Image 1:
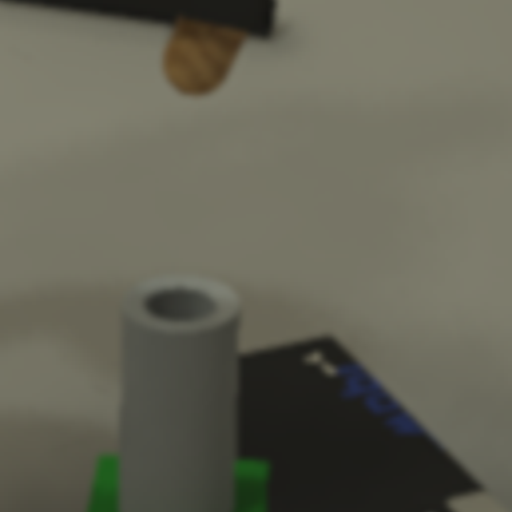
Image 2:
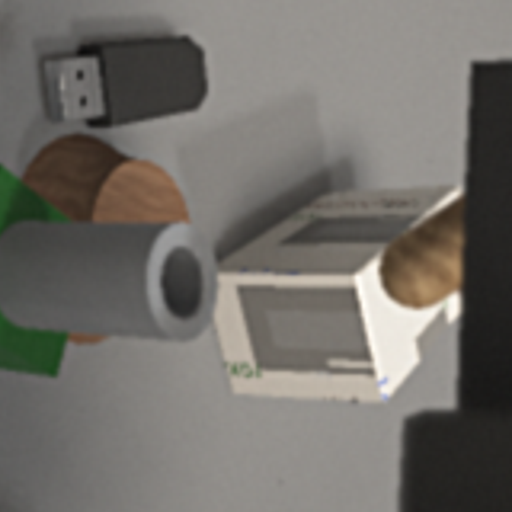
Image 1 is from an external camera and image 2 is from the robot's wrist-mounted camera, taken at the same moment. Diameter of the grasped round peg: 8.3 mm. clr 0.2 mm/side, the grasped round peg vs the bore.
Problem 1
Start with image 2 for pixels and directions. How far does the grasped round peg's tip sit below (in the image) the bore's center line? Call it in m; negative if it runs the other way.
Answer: +0.0006

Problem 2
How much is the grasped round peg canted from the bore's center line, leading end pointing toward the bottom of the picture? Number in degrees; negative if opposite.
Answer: +29

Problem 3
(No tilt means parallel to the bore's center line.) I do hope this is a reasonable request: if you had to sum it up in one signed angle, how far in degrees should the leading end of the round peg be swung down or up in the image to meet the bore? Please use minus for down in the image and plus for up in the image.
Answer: +29°
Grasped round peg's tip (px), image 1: (180,92)
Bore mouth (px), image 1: (180,302)
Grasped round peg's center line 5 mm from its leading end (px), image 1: (200,54)
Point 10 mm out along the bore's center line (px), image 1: (182,226)
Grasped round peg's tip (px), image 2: (388,290)
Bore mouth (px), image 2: (184,282)
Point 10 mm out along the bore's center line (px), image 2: (253,284)
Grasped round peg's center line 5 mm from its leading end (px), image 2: (423,266)
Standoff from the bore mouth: 0.0274 m
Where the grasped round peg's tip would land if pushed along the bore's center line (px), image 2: (183,287)
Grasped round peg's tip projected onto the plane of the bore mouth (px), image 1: (175,302)

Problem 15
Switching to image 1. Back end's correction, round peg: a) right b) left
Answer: b

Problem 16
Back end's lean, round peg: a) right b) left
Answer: a
